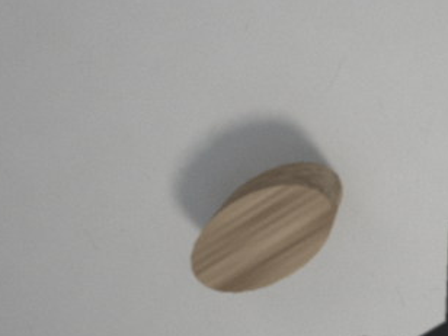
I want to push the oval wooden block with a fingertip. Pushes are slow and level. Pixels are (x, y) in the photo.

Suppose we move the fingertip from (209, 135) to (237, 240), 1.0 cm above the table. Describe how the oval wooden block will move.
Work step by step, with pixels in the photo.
In the photo, it goes mostly down.
The center of mass is at (269, 225).
The push's line passes left of the center of mass.
Pushing down, left of the center of mass, turns it counterclockwise.
Answer: It slides, and turns counterclockwise by about 40° (seen from above).
